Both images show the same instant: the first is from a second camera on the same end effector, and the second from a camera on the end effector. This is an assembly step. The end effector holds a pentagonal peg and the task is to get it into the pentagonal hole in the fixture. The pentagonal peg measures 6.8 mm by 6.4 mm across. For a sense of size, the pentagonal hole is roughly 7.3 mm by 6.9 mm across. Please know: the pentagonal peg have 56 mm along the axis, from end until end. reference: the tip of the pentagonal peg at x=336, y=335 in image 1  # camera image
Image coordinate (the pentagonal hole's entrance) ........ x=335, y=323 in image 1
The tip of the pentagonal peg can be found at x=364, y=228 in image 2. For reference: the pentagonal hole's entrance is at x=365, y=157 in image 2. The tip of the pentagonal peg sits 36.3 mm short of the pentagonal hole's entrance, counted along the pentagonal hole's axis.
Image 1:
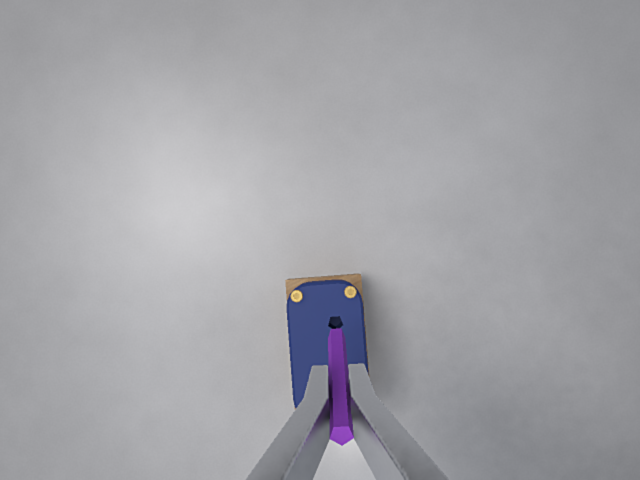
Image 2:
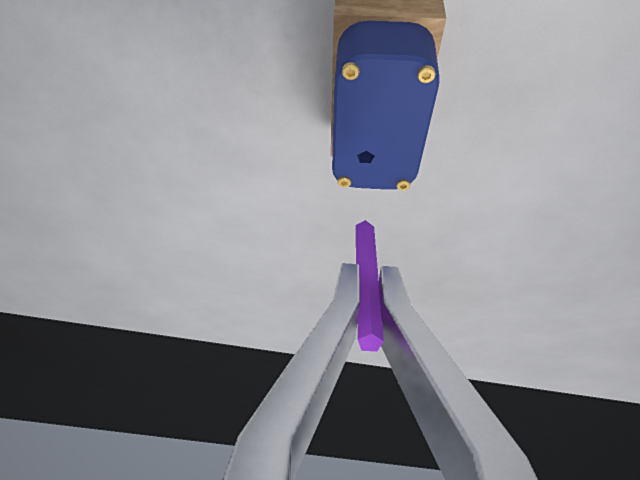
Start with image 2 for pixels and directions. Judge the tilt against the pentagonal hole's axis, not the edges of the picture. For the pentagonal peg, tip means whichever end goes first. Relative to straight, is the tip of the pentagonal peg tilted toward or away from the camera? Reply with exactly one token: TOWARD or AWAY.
AWAY
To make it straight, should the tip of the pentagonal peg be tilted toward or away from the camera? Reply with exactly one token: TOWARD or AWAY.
TOWARD
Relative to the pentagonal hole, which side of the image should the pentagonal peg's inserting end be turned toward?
Right
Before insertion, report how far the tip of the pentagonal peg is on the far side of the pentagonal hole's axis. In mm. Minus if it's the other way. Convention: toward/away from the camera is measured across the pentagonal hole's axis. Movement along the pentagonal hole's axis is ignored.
0
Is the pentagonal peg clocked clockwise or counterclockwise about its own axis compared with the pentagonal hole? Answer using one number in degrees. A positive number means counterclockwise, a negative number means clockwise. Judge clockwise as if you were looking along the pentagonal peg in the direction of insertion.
-1.6
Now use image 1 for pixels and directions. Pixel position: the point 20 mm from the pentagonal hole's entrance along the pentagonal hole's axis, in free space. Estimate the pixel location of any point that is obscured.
x=336, y=329
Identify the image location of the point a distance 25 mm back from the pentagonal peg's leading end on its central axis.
x=338, y=371
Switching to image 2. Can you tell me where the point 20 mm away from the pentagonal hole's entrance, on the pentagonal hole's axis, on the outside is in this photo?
x=365, y=194
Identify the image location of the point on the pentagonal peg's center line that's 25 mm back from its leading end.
x=366, y=270
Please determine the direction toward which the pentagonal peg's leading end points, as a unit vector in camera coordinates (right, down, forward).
[0.05, -0.55, 0.83]
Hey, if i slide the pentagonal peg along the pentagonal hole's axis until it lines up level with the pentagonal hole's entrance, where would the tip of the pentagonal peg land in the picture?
x=365, y=157
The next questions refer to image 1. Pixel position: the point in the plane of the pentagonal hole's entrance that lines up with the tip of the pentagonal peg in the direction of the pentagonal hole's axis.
x=335, y=323
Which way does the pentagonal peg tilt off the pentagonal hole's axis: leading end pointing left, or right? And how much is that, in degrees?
left, 0.7°
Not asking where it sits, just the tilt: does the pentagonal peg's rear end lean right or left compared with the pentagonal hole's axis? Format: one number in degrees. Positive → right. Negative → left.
0.7
